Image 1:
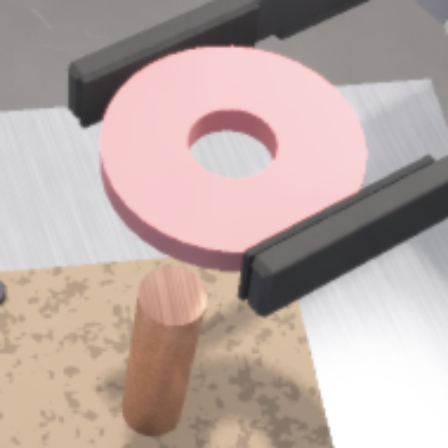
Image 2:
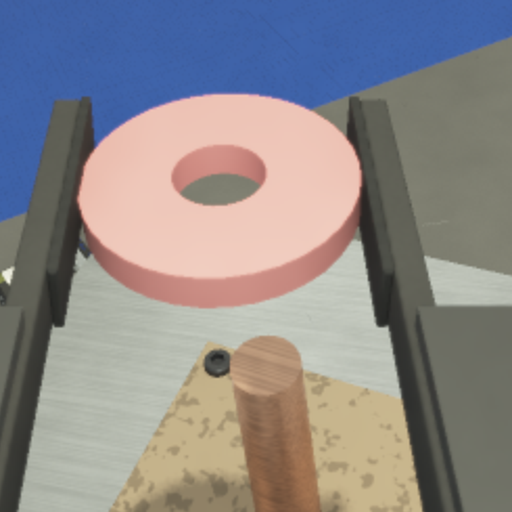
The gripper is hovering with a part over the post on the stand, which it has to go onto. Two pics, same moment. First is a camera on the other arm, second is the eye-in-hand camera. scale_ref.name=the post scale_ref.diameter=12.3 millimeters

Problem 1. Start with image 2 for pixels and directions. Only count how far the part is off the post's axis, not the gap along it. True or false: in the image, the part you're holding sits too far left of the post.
True
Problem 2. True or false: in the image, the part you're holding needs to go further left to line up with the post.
False
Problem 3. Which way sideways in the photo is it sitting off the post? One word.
left
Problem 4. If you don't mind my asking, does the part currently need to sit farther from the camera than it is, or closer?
farther
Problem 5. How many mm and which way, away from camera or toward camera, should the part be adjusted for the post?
4.5 mm away from the camera.
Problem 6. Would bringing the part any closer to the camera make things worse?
Yes
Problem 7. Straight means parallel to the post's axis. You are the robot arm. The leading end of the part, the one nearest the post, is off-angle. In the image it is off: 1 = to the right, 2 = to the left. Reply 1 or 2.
2
